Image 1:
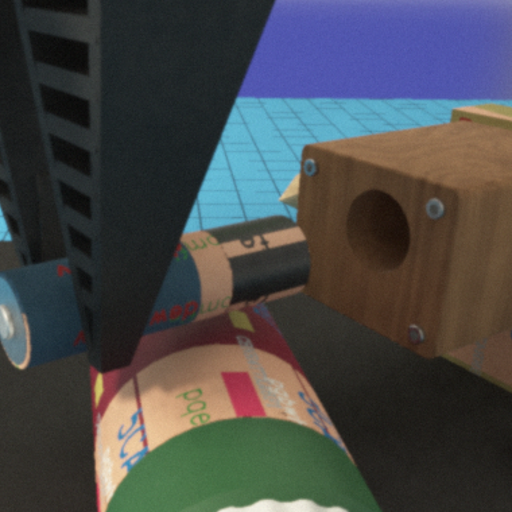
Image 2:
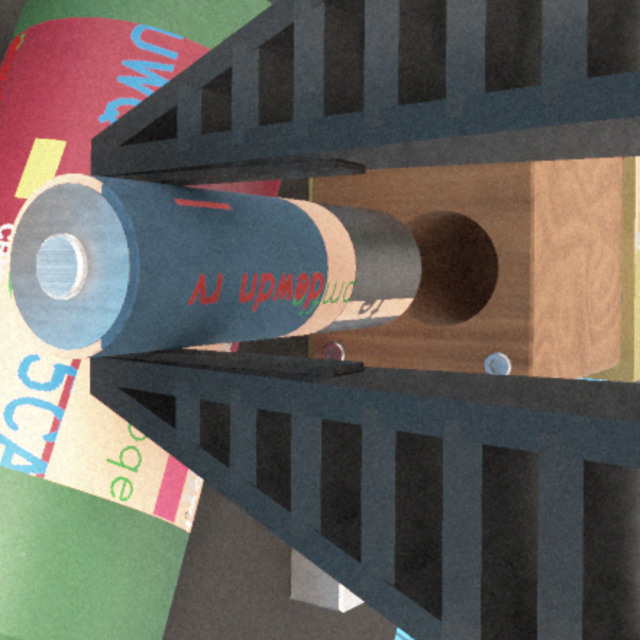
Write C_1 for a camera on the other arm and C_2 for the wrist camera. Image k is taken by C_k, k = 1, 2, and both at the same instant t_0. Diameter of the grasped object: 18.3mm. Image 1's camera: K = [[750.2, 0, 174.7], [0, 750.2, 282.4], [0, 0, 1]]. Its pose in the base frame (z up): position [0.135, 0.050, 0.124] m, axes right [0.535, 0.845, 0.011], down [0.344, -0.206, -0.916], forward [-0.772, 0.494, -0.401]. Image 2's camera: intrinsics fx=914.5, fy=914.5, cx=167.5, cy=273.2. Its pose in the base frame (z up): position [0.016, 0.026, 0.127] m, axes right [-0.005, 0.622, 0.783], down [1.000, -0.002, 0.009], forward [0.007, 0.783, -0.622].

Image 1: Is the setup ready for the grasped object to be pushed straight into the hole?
Yes. It's lined up and straight, so push it straight in.
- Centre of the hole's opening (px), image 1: [376, 231]
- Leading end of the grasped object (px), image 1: [284, 254]
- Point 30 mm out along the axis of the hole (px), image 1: [281, 254]
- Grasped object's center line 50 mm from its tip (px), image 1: [83, 303]
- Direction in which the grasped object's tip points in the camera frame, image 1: [0.84, -0.21, 0.49]
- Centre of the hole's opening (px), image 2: [440, 268]
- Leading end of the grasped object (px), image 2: [365, 268]
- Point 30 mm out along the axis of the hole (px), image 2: [363, 268]
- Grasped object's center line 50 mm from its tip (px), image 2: [161, 267]
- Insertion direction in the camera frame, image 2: [0.62, 0.00, 0.78]
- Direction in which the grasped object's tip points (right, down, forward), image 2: [0.62, 0.00, 0.78]
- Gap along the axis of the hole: 29.2 mm
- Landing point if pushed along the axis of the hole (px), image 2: [439, 268]
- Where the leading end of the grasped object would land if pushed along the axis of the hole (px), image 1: [376, 232]
